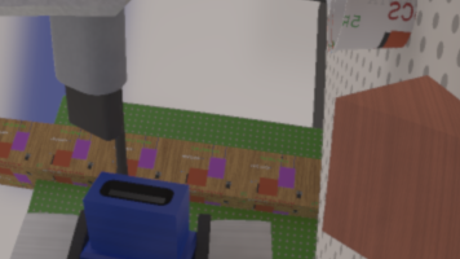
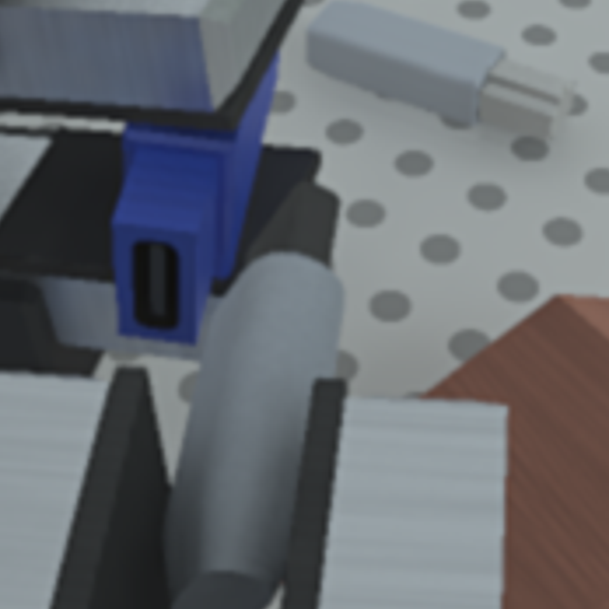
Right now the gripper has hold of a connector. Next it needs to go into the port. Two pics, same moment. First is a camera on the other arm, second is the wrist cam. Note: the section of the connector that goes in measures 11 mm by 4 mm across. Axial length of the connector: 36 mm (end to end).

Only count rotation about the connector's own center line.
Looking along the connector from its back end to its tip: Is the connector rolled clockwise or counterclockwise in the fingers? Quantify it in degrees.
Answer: Clockwise, 30°

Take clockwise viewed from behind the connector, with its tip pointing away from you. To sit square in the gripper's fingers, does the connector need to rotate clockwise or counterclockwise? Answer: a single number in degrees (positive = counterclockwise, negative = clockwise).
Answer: 30

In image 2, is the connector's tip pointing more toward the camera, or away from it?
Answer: Away

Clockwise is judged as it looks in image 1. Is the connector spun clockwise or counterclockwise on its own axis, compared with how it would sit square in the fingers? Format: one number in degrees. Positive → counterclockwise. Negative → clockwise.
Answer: -30

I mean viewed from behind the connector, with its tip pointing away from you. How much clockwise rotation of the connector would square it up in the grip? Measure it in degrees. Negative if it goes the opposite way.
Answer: -30
